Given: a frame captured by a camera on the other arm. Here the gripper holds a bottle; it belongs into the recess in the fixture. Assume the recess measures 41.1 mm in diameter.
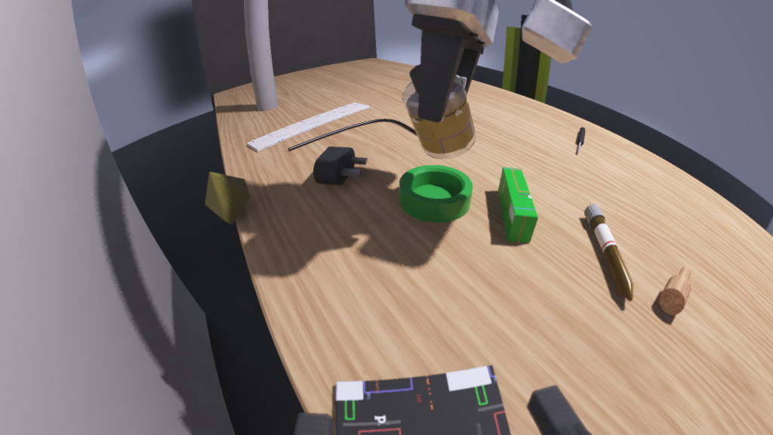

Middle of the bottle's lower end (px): (449, 141)
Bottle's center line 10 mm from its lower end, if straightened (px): (450, 128)
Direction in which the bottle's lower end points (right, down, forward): [0.37, 0.56, 0.74]
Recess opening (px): (436, 182)

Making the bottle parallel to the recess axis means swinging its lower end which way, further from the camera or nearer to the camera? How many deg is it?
18° nearer

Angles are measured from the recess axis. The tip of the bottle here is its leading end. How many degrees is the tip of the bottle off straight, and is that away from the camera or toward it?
18°, away from the camera
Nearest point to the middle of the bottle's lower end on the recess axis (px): (438, 139)
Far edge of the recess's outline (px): (437, 169)
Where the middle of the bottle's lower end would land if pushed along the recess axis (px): (446, 185)
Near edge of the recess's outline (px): (434, 196)
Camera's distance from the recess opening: 23.3 cm

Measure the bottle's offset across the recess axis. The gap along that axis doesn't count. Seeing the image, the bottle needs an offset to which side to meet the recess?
The left

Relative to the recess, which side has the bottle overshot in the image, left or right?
Right
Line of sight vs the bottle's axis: 50°
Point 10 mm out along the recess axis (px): (436, 170)
